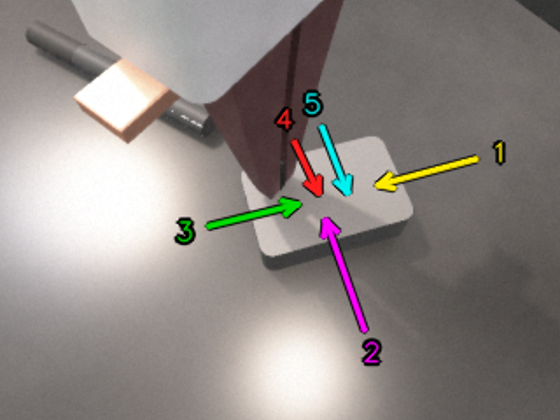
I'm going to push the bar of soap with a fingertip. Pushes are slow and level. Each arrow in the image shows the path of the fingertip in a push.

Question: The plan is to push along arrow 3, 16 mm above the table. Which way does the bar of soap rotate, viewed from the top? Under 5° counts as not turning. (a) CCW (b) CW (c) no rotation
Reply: c
